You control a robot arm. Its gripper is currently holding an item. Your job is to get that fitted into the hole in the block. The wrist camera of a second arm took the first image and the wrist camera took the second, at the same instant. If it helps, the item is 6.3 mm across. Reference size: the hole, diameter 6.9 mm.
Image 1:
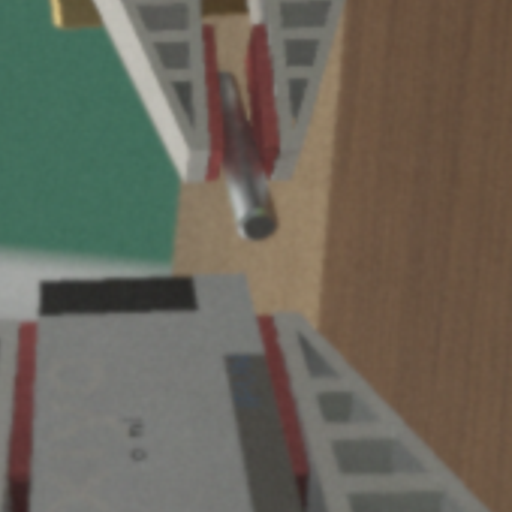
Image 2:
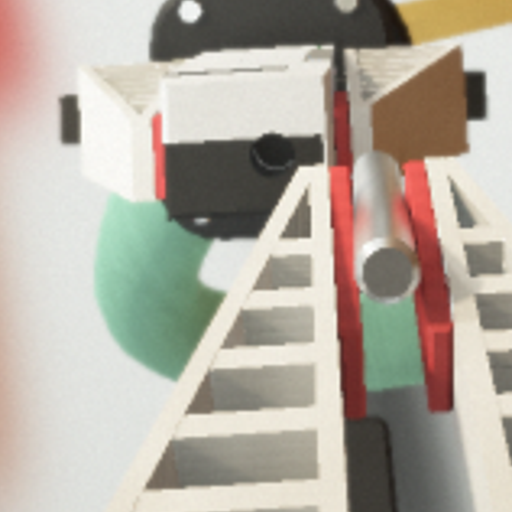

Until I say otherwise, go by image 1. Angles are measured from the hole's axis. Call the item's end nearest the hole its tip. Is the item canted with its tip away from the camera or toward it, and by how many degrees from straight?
Tip away from the camera, 2°
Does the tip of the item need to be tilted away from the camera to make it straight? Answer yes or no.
no
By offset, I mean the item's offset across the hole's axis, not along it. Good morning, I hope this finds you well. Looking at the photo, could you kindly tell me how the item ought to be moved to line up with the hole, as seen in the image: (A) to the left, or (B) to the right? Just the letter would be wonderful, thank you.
A
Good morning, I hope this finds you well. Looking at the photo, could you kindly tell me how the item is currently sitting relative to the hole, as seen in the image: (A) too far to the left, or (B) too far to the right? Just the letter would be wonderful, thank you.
B
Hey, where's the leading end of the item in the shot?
[259, 228]
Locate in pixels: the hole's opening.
[169, 324]
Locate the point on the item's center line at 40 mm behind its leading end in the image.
[222, 90]
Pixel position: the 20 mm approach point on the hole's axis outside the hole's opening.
[158, 232]
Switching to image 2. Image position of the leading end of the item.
[375, 173]
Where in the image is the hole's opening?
[272, 155]
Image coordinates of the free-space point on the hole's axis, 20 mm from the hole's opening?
[262, 180]
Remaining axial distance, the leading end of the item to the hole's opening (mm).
20 mm
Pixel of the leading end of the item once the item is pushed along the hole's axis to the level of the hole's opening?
[372, 149]
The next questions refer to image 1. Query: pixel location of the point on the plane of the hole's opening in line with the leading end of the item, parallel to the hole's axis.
[284, 320]
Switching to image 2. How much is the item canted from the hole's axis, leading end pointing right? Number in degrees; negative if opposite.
0
